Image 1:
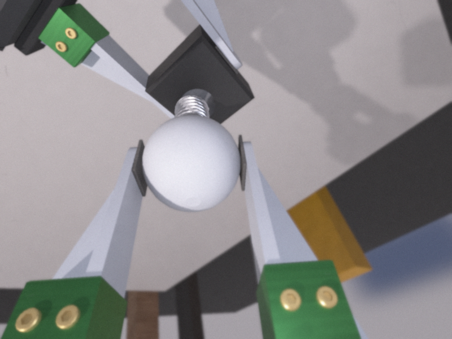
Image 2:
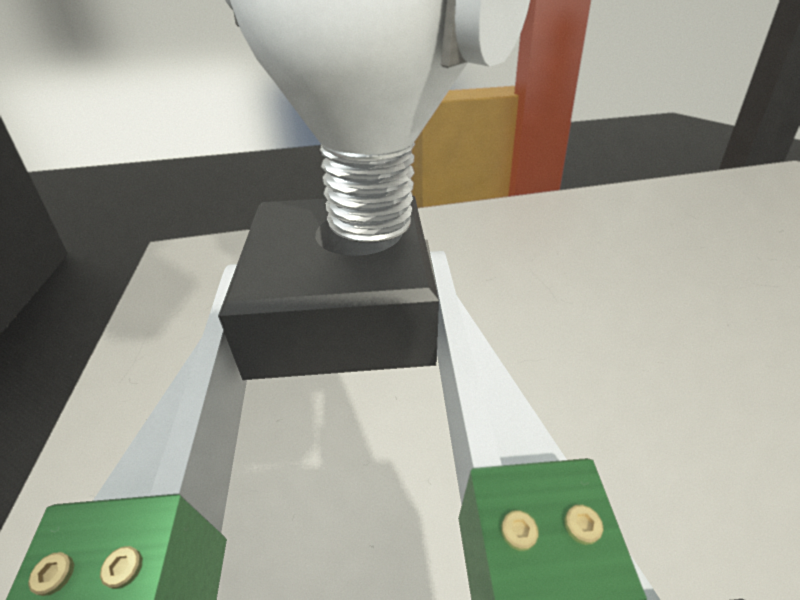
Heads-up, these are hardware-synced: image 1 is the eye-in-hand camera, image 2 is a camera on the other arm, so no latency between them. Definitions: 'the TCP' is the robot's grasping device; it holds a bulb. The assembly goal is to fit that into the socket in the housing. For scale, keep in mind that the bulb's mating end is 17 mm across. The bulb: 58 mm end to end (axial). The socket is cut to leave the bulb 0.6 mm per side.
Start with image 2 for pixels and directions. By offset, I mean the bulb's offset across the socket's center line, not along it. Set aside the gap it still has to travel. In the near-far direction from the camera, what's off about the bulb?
It's too near the camera.
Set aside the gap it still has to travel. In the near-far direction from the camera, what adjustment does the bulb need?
Move it farther from the camera.
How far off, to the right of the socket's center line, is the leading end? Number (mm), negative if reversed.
2.3
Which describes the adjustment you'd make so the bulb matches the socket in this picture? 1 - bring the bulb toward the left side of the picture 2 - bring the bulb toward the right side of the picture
1
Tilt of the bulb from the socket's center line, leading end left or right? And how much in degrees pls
2° left
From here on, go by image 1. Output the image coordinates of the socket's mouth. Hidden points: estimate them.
[197, 105]
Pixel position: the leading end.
[192, 109]
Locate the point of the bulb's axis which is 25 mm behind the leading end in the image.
[192, 141]
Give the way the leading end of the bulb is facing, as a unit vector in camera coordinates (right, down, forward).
[-0.10, -0.72, 0.69]
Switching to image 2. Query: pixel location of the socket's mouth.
[359, 231]
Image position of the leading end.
[369, 222]
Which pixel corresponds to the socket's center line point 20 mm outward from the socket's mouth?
[349, 133]
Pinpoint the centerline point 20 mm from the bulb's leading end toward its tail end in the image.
[366, 119]
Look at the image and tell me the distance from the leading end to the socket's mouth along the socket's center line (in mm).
2.9
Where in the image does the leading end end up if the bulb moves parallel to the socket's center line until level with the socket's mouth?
[370, 235]
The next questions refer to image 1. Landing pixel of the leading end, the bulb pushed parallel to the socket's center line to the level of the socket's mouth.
[191, 106]
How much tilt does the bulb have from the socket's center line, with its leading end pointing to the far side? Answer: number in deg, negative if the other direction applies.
-2
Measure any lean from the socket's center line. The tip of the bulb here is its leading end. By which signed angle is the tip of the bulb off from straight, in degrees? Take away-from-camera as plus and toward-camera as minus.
-2°
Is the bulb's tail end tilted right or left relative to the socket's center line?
Left
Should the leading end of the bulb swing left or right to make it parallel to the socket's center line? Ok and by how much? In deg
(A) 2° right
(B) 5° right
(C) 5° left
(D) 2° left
D
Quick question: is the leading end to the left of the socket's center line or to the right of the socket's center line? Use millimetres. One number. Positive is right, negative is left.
-2.9
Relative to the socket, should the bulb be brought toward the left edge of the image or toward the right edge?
It should be brought toward the right edge.
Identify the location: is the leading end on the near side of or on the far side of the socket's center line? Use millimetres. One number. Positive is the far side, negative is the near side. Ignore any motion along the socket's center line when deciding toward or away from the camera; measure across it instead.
0.2
